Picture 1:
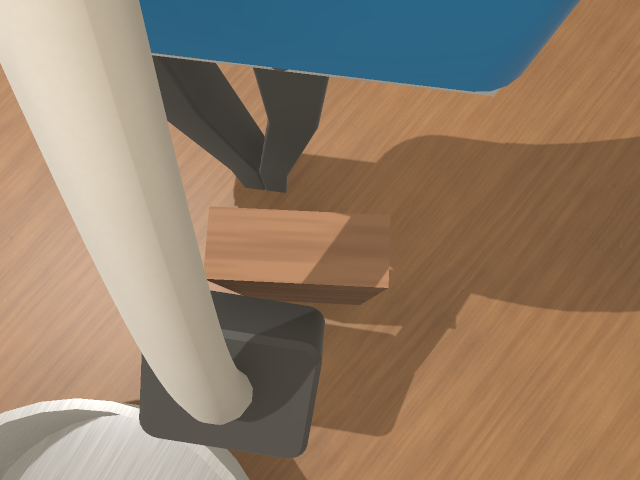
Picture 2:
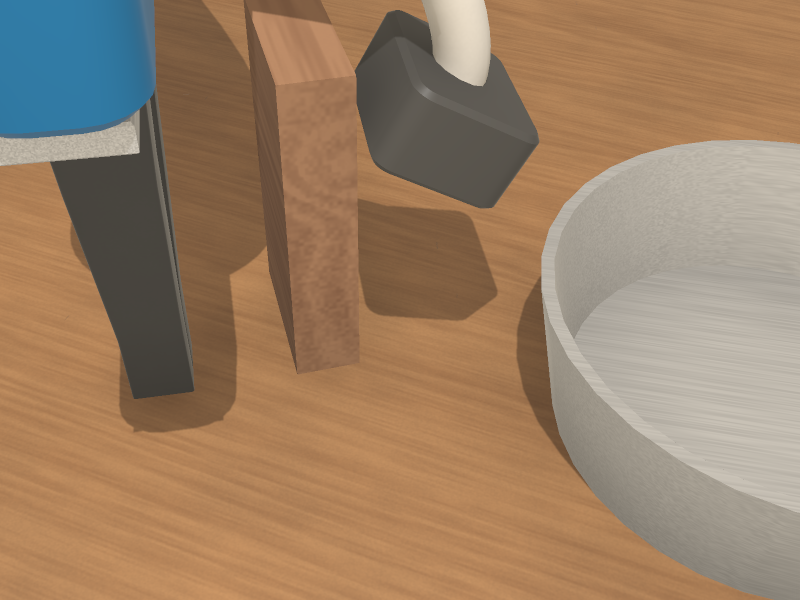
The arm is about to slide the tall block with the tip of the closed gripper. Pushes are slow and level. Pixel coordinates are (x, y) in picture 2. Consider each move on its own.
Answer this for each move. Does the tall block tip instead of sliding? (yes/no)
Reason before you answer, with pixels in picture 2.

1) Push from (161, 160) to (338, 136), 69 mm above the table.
Center of mass: (305, 190)
The push is 69 mm up, and the edge of the base is 10 mm past the center of mass.
Tipping takes table friction over about 0.1, and most tables have more.
Answer: yes

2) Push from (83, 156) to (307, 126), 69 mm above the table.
Center of mass: (305, 190)
The push is 69 mm up, and the edge of the base is 9 mm past the center of mass.
Tipping takes table friction over about 0.1, and most tables have more.
Answer: yes
